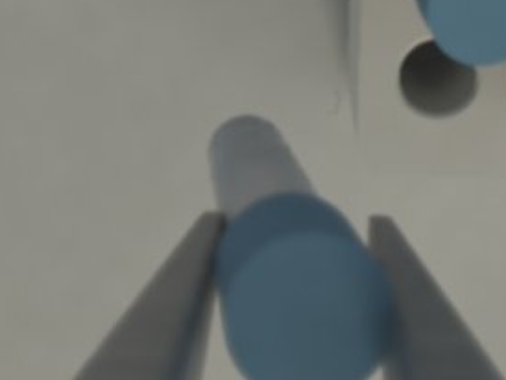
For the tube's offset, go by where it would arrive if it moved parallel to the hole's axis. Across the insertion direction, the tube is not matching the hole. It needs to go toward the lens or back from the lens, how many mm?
Toward the lens, 1.9 mm.

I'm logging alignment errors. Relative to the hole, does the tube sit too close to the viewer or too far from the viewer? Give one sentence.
It sits too far from the viewer.

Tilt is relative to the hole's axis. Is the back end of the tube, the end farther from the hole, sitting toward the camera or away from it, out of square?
Toward the camera

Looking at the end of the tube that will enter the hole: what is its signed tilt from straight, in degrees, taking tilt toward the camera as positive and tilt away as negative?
-7°

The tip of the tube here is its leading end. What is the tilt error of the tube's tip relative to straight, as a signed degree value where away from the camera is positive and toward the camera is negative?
+7°

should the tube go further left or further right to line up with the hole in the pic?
further right

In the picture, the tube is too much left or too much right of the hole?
Too much left

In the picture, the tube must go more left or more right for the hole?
More right

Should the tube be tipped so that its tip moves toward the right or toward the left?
Its tip should move toward the right.
